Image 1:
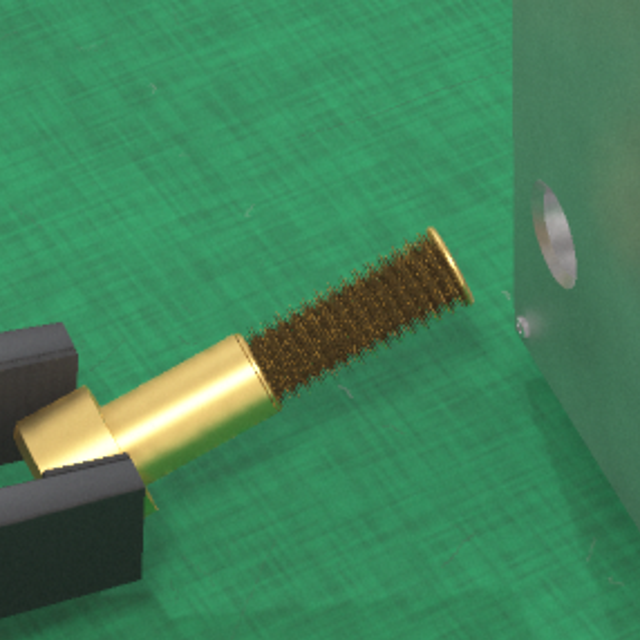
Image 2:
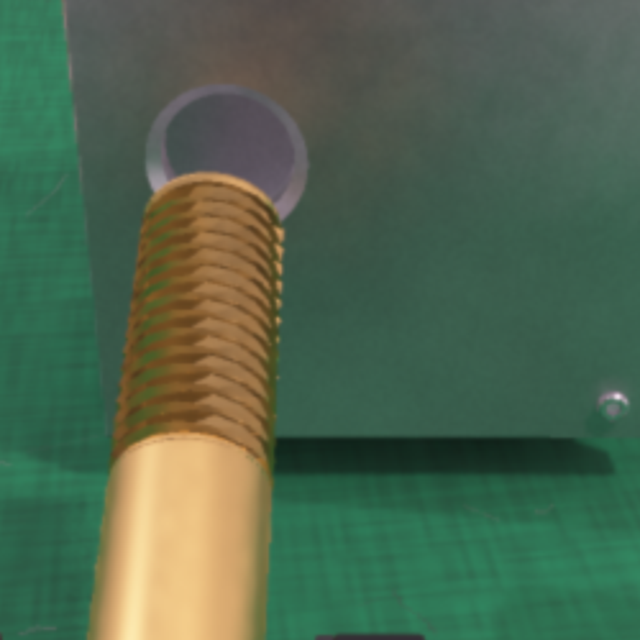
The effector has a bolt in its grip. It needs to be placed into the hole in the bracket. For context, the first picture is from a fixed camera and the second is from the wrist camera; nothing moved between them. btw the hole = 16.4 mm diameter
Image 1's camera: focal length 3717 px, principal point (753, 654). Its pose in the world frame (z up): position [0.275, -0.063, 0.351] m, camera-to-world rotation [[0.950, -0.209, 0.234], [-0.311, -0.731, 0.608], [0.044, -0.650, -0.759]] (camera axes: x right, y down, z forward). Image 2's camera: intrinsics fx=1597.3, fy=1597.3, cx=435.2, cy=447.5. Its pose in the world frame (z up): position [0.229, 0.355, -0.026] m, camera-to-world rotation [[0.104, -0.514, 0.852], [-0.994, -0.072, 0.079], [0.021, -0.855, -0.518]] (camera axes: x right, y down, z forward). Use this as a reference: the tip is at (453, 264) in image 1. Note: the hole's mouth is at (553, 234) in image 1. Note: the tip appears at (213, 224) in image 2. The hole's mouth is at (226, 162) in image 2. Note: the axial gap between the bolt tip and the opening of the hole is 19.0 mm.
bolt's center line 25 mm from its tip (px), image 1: (327, 334)
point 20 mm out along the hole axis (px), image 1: (447, 266)
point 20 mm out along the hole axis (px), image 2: (212, 228)
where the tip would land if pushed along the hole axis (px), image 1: (553, 234)
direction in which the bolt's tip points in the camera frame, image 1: [0.87, -0.49, 0.08]
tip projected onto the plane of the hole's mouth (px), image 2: (226, 162)
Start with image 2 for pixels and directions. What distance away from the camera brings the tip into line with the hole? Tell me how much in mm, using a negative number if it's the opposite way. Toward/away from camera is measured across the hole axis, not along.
0.0
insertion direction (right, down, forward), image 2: [-0.03, -0.52, 0.85]
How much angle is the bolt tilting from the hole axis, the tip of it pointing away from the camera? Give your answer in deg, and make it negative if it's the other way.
-16
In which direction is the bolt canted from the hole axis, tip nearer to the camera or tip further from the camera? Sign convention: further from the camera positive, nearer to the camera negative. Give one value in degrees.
-16
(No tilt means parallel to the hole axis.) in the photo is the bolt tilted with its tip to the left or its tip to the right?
left
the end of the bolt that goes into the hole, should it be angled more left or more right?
right
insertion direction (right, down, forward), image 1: [0.90, -0.31, 0.31]
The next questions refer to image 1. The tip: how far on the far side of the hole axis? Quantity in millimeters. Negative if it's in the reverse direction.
0.0
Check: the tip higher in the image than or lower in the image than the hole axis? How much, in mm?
0.0 mm
